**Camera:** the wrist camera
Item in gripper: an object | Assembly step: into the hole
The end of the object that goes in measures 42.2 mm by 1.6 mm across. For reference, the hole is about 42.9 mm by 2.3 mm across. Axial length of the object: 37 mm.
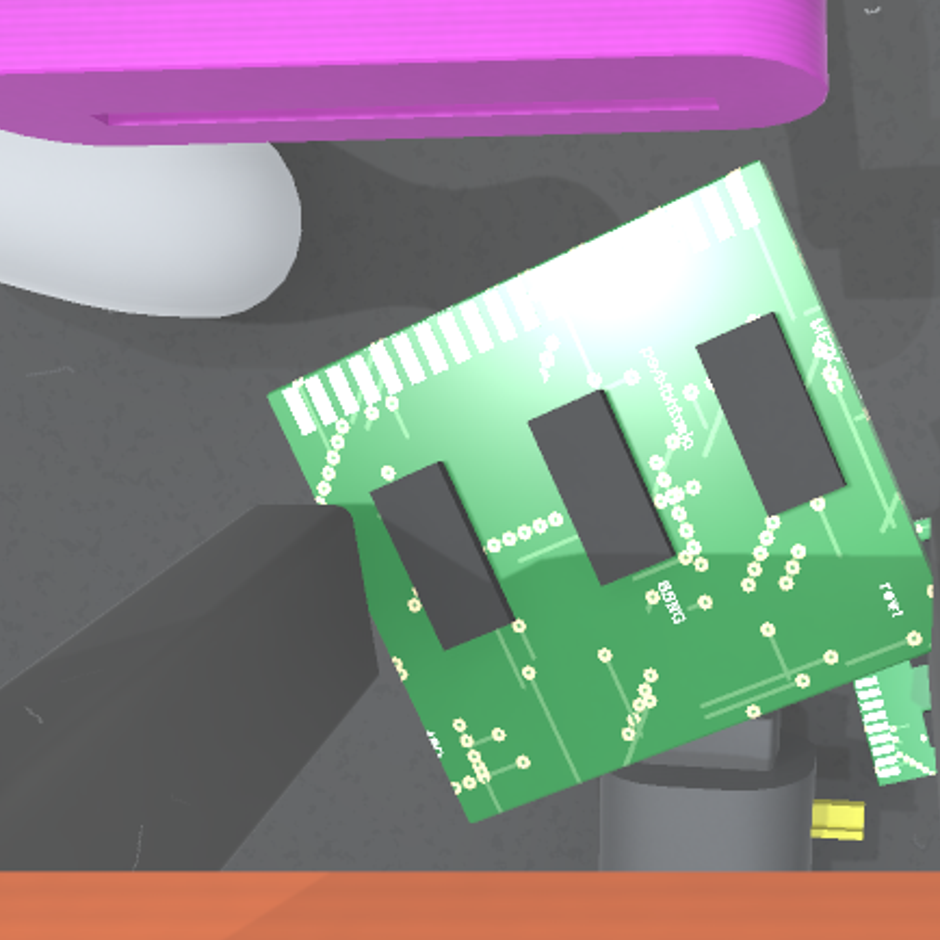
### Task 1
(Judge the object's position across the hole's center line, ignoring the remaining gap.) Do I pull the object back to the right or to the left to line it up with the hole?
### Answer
left
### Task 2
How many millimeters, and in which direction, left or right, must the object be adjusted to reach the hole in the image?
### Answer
6.2 mm, left
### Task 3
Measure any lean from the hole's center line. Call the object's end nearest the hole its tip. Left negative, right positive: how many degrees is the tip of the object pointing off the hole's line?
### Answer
-21.9°
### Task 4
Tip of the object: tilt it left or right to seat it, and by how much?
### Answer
Right by 21.9°
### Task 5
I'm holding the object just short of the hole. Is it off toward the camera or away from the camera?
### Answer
It's off away from the camera.
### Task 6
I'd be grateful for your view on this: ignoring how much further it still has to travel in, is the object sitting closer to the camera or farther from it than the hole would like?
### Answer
farther
